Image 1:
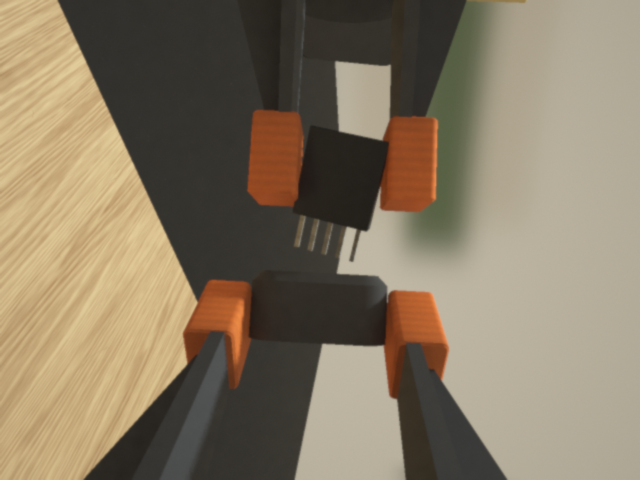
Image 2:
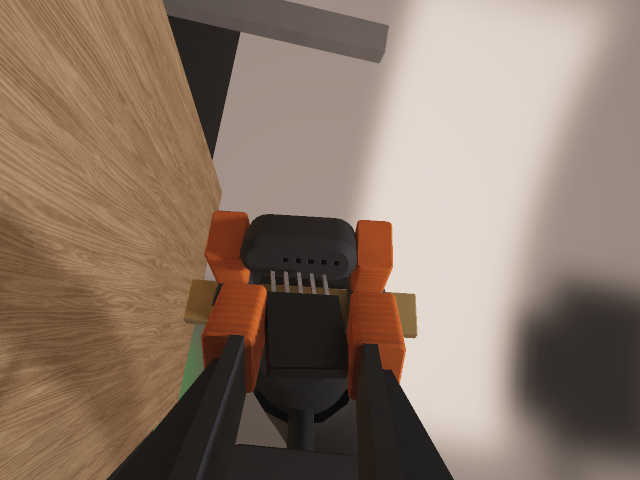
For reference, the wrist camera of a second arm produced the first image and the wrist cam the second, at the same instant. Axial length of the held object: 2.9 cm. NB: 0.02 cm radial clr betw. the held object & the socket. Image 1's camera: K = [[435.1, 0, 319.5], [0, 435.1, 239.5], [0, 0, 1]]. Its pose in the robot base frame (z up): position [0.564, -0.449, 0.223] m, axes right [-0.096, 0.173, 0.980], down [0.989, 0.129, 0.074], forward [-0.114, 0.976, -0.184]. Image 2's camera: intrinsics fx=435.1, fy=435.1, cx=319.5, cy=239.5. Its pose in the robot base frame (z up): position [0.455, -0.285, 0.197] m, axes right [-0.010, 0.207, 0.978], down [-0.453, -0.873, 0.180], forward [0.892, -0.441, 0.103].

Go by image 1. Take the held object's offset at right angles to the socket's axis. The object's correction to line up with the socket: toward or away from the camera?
Away
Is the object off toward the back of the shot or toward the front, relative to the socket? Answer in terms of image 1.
Toward the front
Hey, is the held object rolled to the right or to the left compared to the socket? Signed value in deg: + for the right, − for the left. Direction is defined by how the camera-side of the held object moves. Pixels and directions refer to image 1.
-10
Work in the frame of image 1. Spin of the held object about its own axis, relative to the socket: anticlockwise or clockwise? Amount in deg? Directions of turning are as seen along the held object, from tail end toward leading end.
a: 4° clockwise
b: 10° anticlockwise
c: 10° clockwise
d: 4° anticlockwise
c
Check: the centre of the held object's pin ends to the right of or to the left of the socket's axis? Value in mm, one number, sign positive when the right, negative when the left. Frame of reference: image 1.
-2.9
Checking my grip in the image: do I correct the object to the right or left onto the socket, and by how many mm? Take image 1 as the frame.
Right, 2.9 mm
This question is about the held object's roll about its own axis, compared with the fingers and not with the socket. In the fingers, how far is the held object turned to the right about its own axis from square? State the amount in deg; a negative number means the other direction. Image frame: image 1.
-12
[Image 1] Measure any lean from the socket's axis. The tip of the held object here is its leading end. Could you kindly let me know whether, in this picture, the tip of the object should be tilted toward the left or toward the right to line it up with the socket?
The tip should be tilted toward the right.
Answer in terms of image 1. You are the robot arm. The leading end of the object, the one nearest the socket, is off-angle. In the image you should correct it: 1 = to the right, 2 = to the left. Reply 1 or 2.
1
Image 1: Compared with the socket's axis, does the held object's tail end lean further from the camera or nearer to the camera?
Nearer
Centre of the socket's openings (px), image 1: [334, 273]
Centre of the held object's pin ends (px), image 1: [323, 253]
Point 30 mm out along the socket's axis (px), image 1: [340, 154]
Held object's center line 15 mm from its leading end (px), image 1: [337, 193]
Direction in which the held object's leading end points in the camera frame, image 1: [-0.21, 0.96, 0.20]
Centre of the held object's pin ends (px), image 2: [298, 273]
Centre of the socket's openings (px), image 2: [310, 261]
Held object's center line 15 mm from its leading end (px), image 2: [303, 320]
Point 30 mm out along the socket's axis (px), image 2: [302, 333]
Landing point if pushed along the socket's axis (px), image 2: [299, 264]
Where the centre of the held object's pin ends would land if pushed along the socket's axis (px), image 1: [322, 273]
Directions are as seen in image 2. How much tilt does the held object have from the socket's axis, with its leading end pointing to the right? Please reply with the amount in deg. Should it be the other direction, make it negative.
-11
